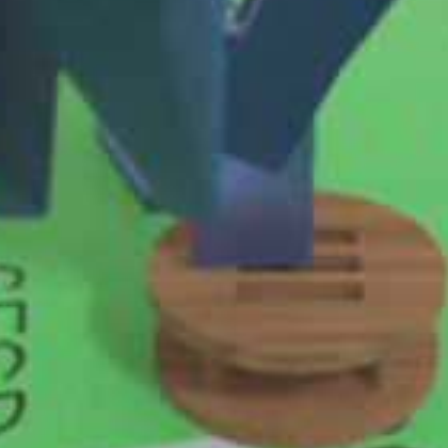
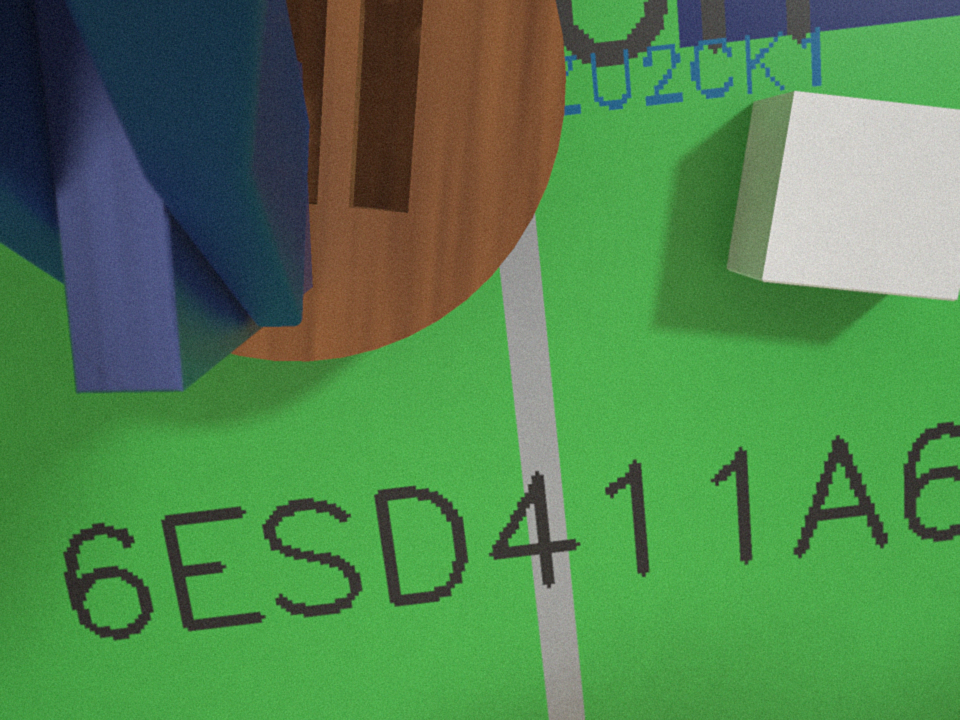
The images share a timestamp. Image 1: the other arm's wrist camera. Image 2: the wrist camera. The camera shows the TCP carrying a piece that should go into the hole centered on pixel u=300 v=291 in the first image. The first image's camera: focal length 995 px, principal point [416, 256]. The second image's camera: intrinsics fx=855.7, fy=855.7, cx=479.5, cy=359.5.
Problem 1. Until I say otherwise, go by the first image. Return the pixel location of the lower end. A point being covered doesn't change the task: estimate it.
[251, 258]
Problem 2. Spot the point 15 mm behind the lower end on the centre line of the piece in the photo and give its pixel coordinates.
[250, 199]
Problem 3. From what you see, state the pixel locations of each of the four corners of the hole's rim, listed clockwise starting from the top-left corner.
[237, 281], [361, 281], [364, 300], [236, 301]
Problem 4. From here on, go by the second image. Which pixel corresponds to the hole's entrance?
[385, 96]
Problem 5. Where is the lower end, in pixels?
[280, 178]
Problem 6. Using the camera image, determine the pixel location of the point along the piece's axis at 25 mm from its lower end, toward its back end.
[227, 178]
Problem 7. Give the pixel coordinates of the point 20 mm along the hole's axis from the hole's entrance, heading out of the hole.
[369, 76]
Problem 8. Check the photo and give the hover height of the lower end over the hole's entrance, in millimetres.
0.6
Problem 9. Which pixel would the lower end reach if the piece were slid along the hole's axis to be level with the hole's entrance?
[280, 178]
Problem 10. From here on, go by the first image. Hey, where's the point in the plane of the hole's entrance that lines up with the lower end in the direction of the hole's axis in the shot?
[251, 260]
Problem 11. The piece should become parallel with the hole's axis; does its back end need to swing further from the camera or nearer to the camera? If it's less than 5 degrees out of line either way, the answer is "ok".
ok
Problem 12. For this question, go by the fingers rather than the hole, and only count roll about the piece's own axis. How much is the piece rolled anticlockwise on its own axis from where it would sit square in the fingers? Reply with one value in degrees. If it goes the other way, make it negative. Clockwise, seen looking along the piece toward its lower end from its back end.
0
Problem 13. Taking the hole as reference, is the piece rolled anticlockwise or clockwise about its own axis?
anticlockwise
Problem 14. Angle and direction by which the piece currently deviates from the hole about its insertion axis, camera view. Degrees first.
6° counterclockwise
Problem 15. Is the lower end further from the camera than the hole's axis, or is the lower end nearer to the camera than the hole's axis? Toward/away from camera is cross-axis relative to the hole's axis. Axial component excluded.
further
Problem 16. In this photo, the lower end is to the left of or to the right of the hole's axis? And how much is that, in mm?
10.6 mm left
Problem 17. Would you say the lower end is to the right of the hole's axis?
no
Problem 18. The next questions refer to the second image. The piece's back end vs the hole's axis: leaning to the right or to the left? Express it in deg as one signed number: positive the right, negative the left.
0
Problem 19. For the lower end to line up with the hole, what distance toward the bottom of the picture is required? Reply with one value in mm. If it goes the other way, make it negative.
-9.6
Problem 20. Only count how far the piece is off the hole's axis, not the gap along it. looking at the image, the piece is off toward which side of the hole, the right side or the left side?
the left side
